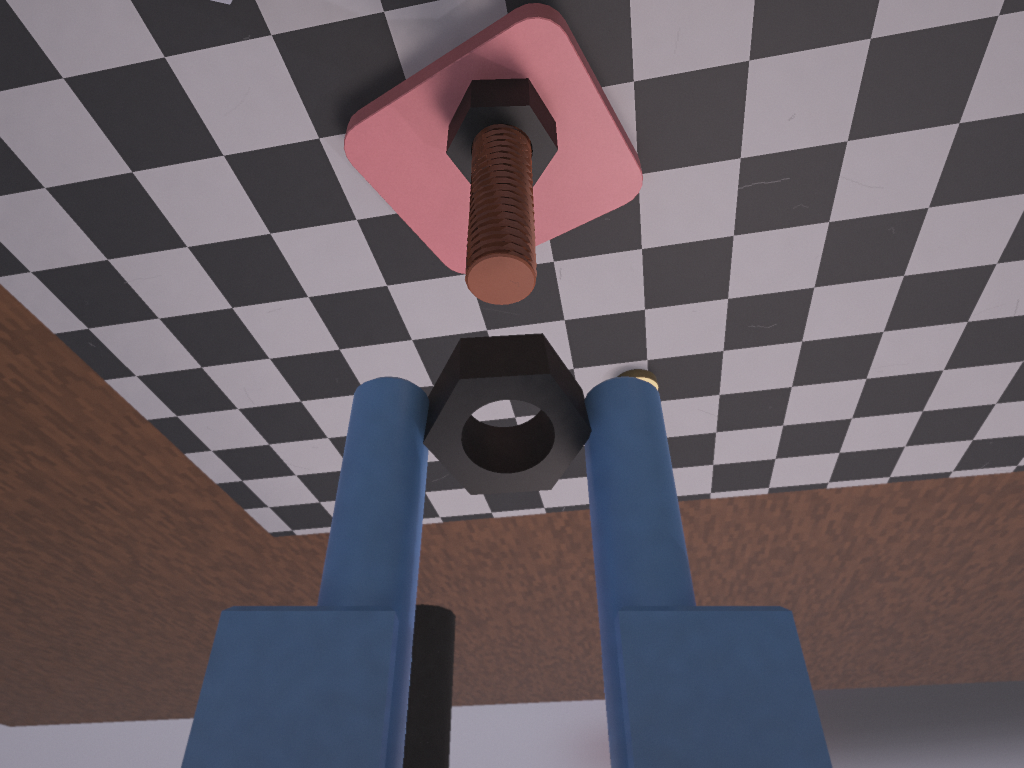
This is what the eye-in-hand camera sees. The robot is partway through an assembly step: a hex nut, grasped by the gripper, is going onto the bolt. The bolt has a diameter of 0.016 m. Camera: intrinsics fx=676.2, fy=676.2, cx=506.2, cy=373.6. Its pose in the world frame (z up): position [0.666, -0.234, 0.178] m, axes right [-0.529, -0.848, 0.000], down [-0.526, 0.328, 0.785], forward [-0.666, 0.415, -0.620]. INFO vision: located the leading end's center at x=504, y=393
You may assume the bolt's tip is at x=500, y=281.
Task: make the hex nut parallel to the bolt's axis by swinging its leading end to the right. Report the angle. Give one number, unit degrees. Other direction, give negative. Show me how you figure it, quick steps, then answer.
Leading end at x=504, y=393
10 mm back along its center line: x=507, y=425
If it were straight, that would be at x=504, y=437
The difference has a component of 2.5 px to the right
At about 5.57 px/mm, that's 2.5 / 5.57 = 0.4 mm
Its rear end leans asin(0.4 / 10) = 2° that way, so its leading end points to the left
Final answer: +2
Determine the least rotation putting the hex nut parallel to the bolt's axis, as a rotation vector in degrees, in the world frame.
[-12, -14, 0]
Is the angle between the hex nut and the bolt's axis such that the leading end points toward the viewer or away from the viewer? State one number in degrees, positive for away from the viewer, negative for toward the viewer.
+18
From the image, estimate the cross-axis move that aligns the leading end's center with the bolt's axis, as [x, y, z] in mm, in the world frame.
[0.0, 1.0, 0.0]
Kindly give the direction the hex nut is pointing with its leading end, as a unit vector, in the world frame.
[-0.24, 0.21, -0.95]
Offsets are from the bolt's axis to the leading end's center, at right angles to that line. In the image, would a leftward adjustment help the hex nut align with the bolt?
Yes
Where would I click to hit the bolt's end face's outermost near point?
x=501, y=256
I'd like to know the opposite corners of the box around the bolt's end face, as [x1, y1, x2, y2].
[467, 256, 533, 304]
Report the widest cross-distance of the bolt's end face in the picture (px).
66 px
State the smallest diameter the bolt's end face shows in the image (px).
48 px
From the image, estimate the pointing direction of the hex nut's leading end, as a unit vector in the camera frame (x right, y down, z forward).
[-0.05, -0.55, 0.83]
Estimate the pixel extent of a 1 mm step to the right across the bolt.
4.6
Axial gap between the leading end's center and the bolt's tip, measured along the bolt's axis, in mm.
30.8 mm
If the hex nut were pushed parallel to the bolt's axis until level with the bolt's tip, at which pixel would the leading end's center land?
x=504, y=279
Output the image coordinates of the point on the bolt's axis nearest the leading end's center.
x=500, y=394
